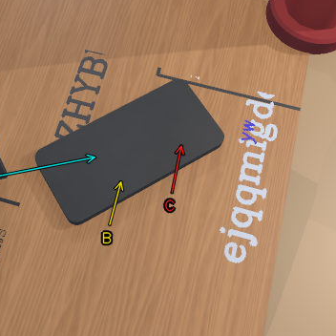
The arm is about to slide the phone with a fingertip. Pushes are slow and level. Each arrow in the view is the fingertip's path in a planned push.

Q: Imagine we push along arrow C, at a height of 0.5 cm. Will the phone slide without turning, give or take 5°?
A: No
